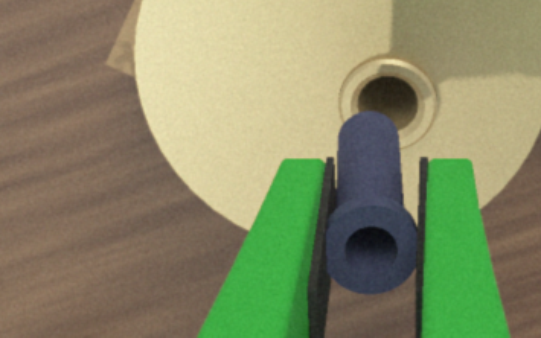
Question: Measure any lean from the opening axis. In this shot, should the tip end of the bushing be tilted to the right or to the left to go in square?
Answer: It should be tilted to the right.

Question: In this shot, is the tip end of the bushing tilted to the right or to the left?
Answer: It's tilted to the left.

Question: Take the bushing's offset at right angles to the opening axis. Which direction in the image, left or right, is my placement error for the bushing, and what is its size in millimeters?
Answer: Left, 1.7 mm
